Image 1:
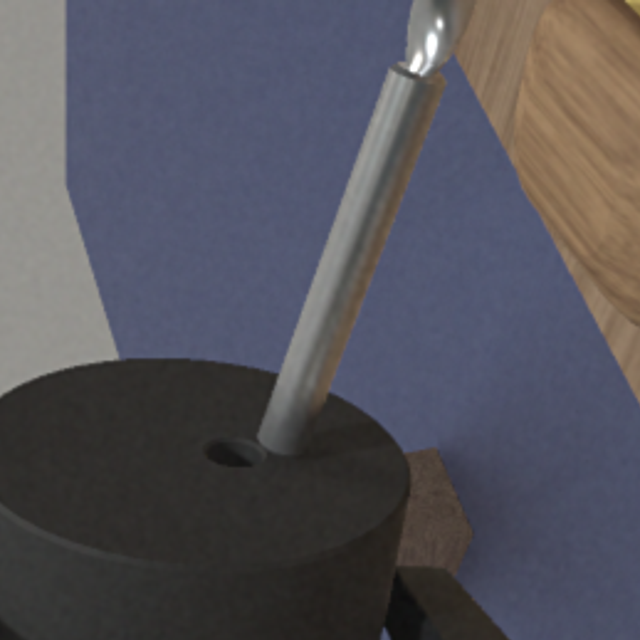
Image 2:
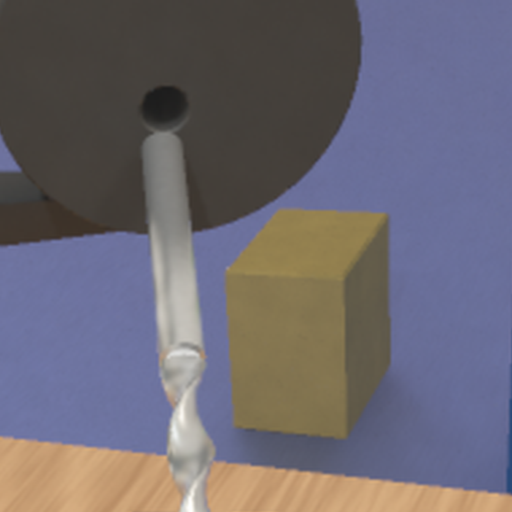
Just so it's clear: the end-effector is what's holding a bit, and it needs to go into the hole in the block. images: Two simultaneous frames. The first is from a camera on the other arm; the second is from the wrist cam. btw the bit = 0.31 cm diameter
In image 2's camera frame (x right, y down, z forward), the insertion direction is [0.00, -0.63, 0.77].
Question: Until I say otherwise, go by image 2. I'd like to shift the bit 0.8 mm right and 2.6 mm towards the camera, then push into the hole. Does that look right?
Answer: No. Swing the bit's rear end 3° right and 11° towards the camera, pivoting on its leading end. Then make that move, and push it straight in.
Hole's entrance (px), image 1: (234, 452)
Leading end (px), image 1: (280, 447)
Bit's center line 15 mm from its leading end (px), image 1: (366, 214)
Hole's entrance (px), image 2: (165, 109)
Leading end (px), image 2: (161, 146)
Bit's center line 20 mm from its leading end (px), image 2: (179, 330)
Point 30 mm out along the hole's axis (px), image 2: (207, 322)
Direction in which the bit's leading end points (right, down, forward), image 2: [0.01, -0.77, 0.63]
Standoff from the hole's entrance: 0.4 mm
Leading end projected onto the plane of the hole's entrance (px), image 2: (161, 144)
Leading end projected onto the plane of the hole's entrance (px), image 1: (279, 452)
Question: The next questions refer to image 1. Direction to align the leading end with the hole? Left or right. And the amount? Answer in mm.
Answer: 2.7 mm left
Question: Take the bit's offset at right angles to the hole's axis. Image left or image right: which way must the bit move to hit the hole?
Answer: Image left
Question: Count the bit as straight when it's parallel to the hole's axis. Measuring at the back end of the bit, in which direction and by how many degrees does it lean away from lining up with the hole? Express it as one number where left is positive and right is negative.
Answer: -11°
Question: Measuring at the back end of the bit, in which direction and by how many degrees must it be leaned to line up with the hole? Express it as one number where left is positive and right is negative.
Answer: +11°
